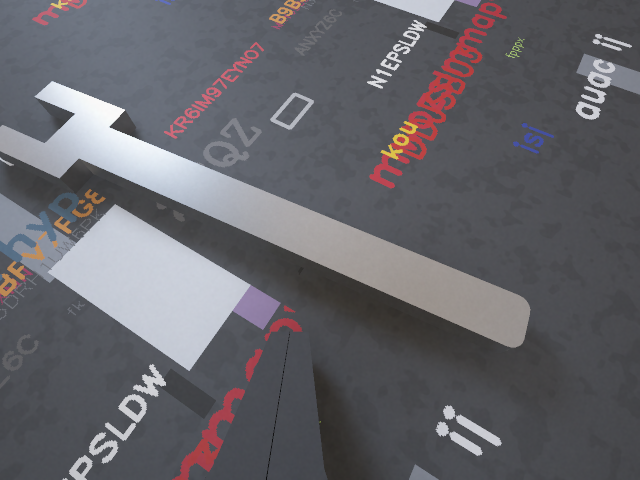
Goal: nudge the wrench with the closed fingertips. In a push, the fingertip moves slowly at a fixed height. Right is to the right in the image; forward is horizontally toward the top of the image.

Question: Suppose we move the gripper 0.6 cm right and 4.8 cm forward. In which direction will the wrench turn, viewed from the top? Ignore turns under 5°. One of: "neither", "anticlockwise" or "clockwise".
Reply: anticlockwise

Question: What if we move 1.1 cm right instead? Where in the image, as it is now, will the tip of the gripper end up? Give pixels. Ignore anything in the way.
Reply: (326, 339)

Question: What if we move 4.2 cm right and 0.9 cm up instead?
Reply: (432, 333)
